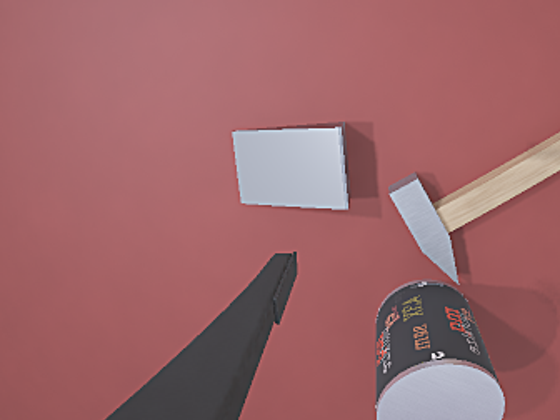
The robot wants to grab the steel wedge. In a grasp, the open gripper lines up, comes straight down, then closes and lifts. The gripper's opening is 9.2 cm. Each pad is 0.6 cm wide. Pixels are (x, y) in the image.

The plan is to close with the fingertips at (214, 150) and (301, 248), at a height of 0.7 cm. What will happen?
It slips out of the fingers as they lift.
